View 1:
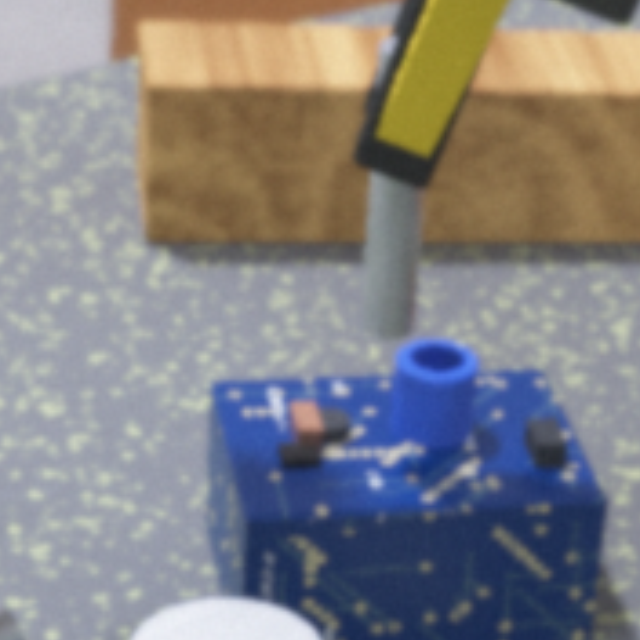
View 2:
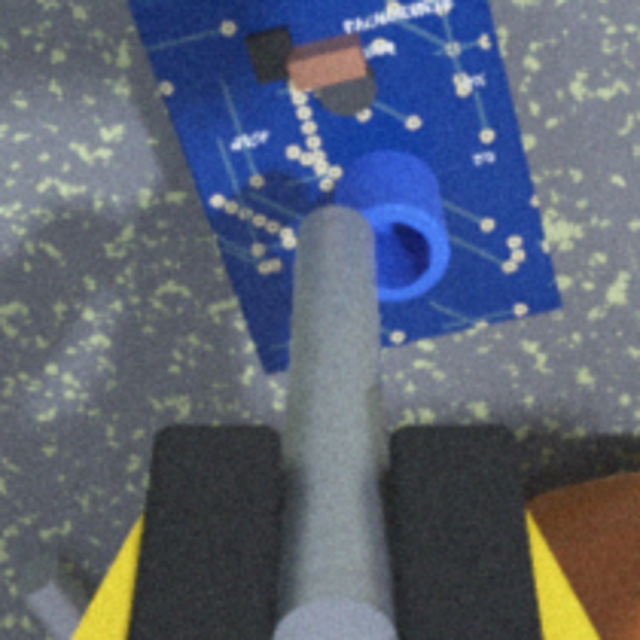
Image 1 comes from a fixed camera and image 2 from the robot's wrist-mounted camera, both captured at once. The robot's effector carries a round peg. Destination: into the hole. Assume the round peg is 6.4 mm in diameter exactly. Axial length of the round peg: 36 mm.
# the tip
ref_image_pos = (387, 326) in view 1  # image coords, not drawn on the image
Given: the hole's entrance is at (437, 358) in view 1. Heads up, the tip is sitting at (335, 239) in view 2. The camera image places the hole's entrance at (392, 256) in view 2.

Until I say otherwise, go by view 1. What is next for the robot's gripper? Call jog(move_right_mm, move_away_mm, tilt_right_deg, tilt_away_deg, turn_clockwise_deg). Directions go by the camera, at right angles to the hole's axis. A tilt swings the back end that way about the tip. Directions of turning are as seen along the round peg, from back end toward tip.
jog(6.4, 4.9, 0, 0, 0)
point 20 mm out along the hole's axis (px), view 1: (450, 212)
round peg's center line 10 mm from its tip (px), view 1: (393, 252)
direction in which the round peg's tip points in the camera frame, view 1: [-0.11, 0.86, 0.49]
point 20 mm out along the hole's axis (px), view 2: (406, 419)
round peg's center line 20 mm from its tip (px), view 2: (335, 416)
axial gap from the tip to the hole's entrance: 7 mm
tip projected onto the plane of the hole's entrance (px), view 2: (335, 195)
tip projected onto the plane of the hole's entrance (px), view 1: (384, 373)
